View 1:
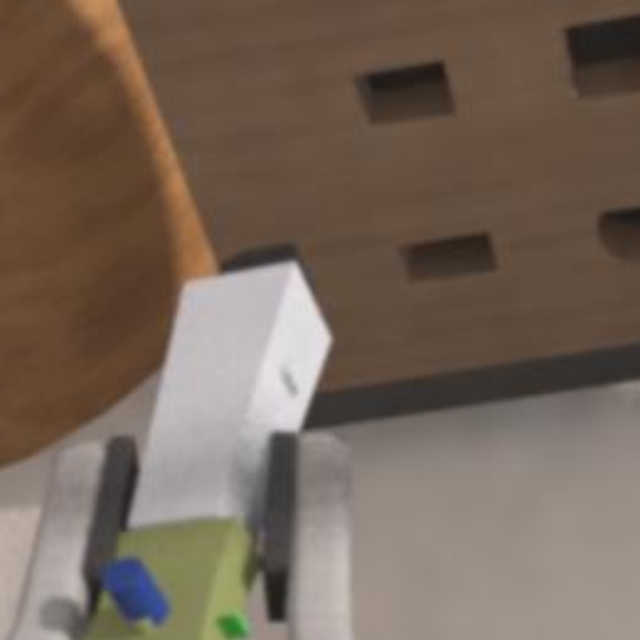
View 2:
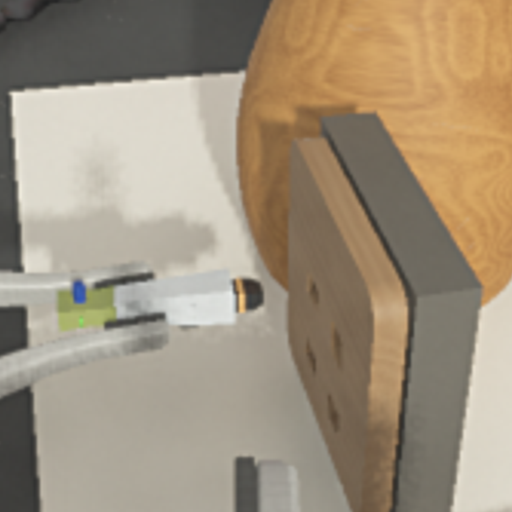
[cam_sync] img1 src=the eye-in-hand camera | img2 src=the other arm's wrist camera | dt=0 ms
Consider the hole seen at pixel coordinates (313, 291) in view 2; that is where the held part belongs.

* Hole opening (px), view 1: [404, 95]
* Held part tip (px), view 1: [273, 259]
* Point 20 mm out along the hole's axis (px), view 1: [396, 224]
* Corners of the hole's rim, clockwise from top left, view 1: [351, 76], [443, 60], [456, 114], [367, 129]
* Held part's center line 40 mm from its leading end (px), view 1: [171, 607]
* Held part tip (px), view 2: [262, 293]
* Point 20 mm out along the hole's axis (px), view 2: [226, 304]
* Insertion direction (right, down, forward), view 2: [0.97, -0.14, 0.21]
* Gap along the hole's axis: 8.4 mm
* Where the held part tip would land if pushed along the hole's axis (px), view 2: [296, 288]
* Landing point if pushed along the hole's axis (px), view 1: [282, 206]
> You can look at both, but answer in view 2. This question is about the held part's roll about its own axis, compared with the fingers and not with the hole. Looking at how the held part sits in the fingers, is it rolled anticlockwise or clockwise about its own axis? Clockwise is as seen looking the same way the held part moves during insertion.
Anticlockwise
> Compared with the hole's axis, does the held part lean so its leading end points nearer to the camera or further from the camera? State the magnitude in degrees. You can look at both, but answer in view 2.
Nearer, 4 degrees
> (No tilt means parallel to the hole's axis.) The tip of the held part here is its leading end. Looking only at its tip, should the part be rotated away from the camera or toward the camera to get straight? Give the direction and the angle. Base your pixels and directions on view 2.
Away from the camera, 4°
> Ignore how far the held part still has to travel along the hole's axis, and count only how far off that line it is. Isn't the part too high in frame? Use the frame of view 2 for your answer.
Yes
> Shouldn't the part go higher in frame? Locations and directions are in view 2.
No
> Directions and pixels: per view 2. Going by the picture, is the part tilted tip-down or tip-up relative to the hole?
tip-down
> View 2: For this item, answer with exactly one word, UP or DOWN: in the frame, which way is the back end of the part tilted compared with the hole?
UP
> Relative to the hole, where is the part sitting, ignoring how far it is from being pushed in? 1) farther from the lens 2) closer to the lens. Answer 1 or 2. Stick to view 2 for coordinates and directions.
1
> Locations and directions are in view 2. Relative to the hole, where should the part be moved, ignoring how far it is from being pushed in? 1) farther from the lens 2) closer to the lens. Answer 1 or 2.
2
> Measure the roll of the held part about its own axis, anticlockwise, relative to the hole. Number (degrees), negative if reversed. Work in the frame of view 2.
6
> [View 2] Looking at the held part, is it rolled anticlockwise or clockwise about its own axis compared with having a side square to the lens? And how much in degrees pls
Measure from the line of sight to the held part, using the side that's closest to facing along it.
Can't tell exactly from this view: somewhere between 50 degrees clockwise and 4 degrees clockwise. A closer look or another angle would help.
